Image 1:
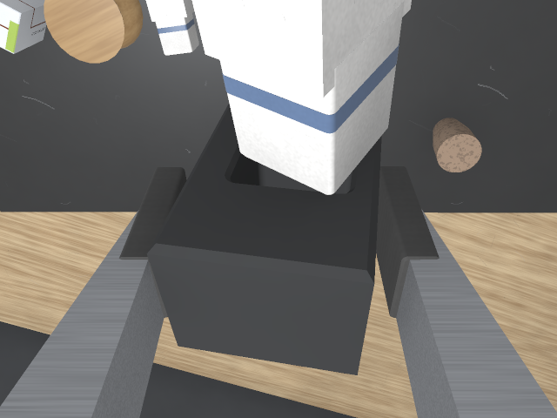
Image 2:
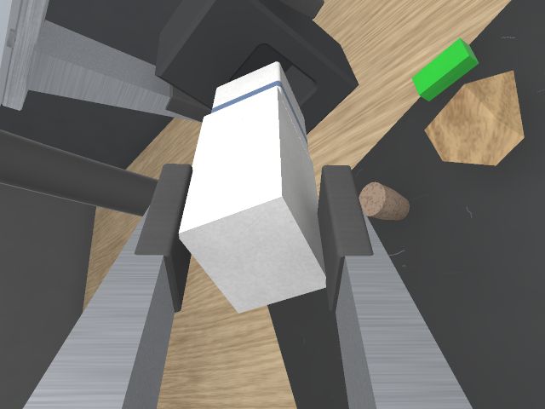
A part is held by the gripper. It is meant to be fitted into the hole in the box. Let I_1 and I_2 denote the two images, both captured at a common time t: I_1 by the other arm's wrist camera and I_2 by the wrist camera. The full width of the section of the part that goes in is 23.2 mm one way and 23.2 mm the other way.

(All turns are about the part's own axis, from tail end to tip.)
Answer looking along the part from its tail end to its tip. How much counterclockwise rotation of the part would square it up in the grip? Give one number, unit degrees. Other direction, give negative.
-25
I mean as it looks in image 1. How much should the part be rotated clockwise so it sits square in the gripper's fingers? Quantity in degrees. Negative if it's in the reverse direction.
+25
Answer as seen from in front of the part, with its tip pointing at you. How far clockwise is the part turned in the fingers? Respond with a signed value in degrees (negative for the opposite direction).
+25
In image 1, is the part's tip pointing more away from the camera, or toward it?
away
